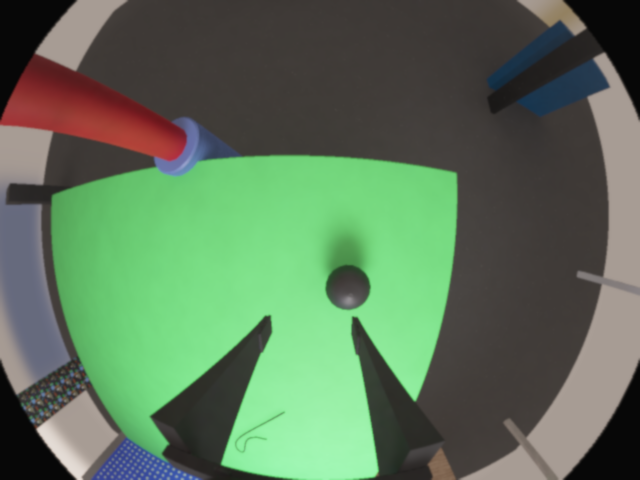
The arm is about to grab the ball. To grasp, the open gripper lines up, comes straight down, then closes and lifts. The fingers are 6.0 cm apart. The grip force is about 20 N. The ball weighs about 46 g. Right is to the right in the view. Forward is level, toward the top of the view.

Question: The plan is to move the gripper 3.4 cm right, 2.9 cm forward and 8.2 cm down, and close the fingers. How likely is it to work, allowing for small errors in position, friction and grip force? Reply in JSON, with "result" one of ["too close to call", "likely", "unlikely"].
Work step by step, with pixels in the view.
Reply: Open fingertips: (318, 265) and (373, 264)
Their height above the table: 3.5 cm
Way in: clear.
The fingers overlap it by 0.7 cm from their tips.
They meet a corner or a slope.
That's too steep for friction to hold.
Answer: {"result": "unlikely"}
